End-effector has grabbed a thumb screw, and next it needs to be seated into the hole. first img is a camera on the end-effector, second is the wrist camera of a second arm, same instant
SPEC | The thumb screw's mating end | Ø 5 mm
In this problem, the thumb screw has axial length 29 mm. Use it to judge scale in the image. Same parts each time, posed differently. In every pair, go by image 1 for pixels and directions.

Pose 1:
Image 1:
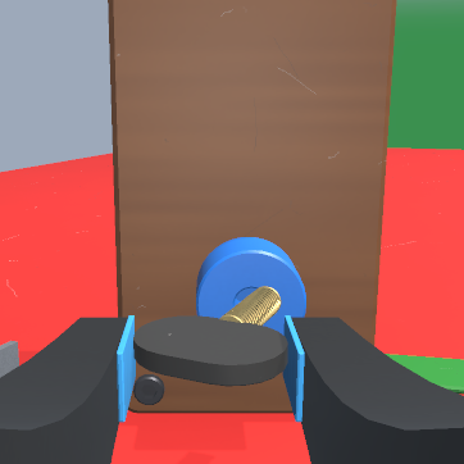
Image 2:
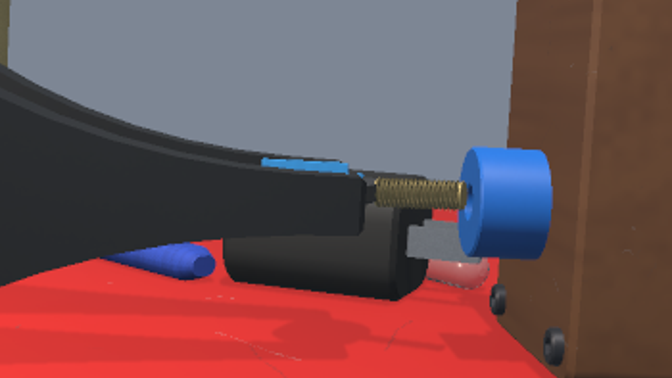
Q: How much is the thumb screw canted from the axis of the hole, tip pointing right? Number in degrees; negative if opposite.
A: 26
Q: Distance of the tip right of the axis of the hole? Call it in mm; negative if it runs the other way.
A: 2.7
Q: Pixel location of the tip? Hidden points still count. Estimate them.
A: x=267, y=300
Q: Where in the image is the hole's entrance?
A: x=251, y=304
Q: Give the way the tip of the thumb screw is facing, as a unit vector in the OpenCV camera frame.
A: [0.43, -0.29, 0.85]

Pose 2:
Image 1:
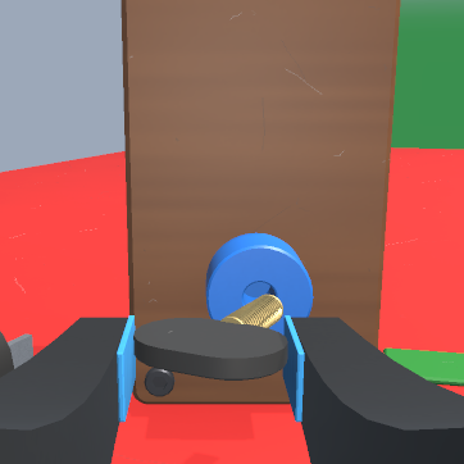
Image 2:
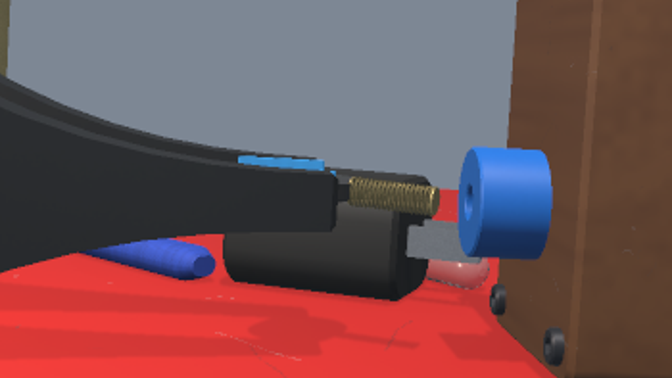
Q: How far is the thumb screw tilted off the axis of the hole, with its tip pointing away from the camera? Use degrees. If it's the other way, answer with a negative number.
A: 9
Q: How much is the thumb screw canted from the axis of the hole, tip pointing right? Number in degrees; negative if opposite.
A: 25
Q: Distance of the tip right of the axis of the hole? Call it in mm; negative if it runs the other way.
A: 1.1
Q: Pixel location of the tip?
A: x=269, y=308
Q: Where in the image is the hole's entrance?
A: x=259, y=298
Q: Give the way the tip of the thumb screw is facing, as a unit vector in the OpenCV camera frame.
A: [0.45, -0.21, 0.87]

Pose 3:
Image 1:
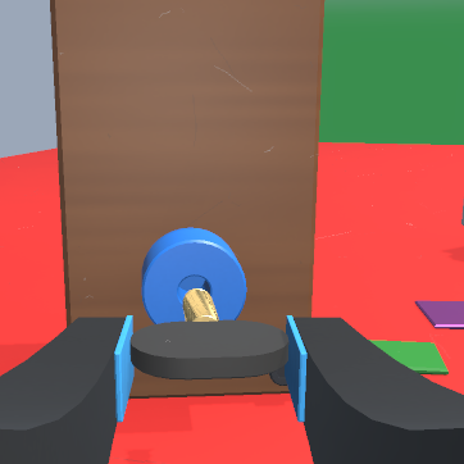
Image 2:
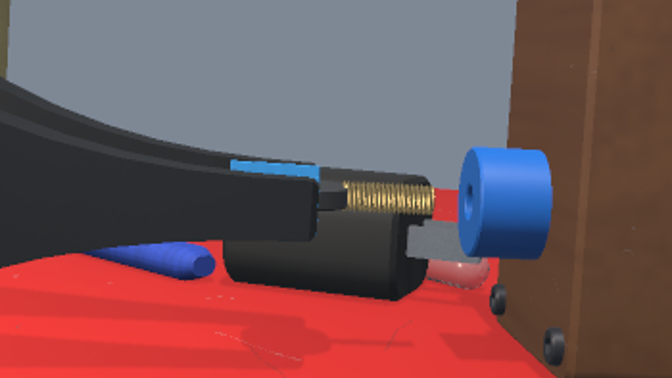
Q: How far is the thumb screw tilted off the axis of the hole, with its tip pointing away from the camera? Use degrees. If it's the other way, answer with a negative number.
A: 0
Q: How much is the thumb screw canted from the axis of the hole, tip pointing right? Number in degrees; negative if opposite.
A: 0
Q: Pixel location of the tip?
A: x=197, y=302
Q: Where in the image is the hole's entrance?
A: x=194, y=291
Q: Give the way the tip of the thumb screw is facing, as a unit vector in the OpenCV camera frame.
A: [-0.08, -0.26, 0.96]
